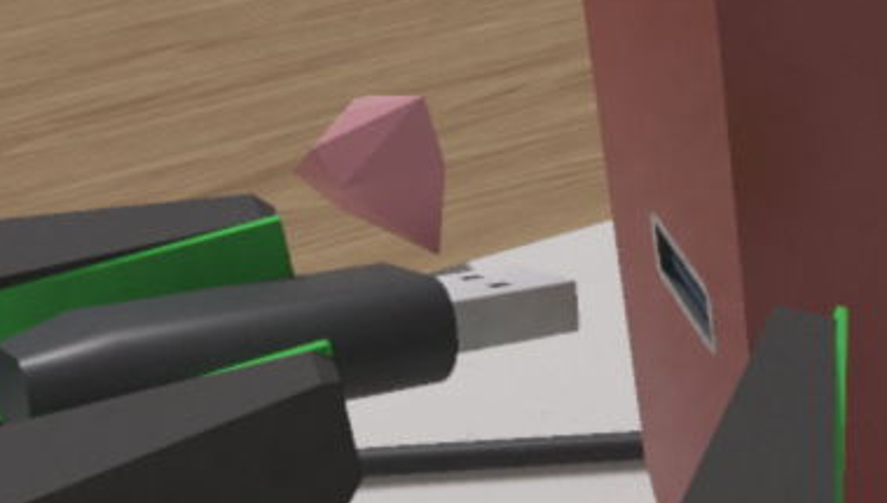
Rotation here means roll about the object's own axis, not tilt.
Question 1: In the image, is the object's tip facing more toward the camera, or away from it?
away

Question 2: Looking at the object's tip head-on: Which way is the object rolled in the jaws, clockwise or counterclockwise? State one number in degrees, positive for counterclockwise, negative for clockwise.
-23.6

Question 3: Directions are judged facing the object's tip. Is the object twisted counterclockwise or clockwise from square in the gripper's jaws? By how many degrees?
23.6° clockwise

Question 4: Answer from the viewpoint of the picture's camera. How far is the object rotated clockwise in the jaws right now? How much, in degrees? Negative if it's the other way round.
-23.6
